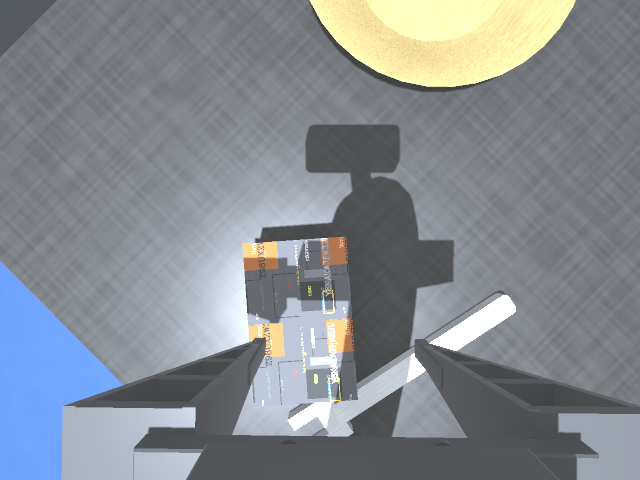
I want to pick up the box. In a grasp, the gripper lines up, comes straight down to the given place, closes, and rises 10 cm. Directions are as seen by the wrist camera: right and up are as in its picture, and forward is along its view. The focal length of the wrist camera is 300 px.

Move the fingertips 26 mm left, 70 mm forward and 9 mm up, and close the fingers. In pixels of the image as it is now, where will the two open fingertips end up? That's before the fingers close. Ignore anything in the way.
(248, 301) and (351, 302)

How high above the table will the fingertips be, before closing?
13 mm

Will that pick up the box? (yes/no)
yes

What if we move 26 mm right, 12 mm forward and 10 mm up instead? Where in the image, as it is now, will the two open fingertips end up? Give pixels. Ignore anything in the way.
(315, 320) and (453, 322)

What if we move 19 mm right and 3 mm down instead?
(302, 351) and (450, 353)
